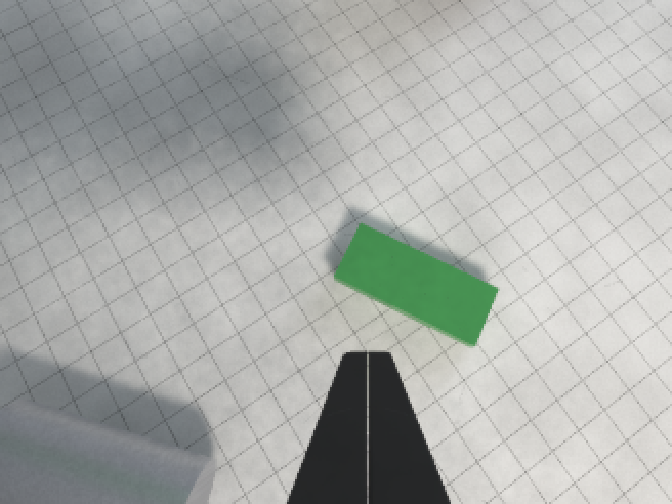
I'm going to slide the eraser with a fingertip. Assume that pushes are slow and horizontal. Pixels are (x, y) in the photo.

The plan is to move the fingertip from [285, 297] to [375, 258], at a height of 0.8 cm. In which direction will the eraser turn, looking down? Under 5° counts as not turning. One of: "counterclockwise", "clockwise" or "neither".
clockwise
